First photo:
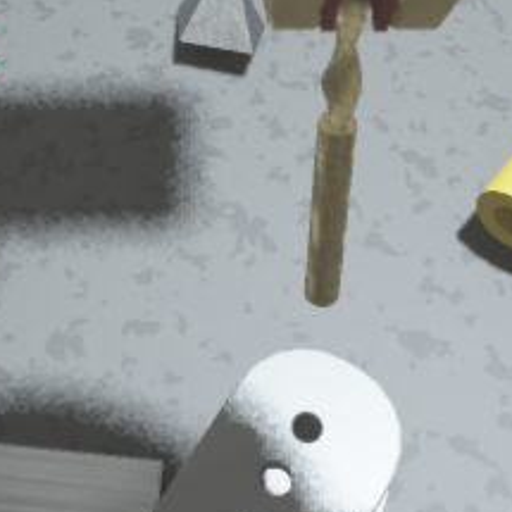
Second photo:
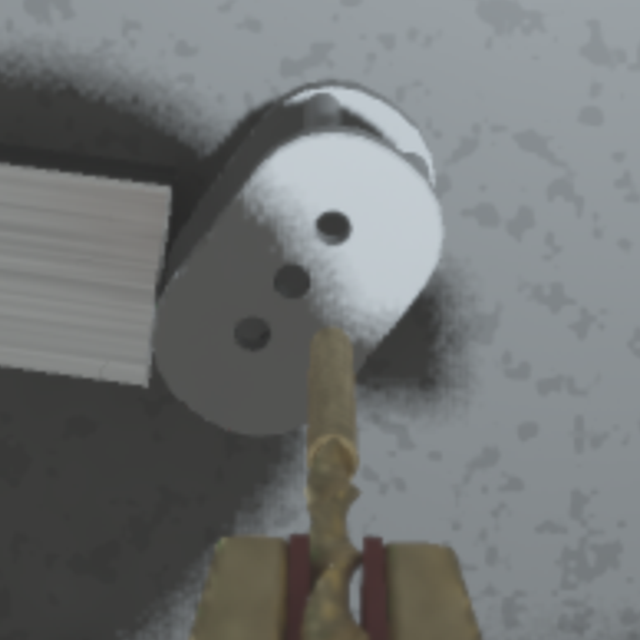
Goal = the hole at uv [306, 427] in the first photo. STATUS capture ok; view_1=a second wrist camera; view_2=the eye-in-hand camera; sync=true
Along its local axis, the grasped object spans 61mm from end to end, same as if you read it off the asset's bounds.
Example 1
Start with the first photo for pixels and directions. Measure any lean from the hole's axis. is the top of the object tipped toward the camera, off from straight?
no
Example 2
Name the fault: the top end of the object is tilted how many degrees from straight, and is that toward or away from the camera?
11.3 degrees away from the camera
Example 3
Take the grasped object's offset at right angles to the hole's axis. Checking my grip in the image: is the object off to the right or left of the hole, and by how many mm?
Left, 1.1 mm
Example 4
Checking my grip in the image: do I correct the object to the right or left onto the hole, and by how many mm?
Right, 1.1 mm
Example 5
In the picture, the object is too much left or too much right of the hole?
Too much left
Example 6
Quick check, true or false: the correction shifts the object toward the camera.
True
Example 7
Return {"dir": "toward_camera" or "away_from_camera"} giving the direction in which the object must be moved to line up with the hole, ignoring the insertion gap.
{"dir": "toward_camera"}
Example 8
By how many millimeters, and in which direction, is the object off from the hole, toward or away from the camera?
2.9 mm away from the camera
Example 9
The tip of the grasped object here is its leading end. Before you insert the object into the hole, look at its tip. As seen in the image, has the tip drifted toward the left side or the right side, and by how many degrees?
The right side, 2.9 degrees
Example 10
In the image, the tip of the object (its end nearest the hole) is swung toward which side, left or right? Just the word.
right
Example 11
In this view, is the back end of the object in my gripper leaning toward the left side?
Yes
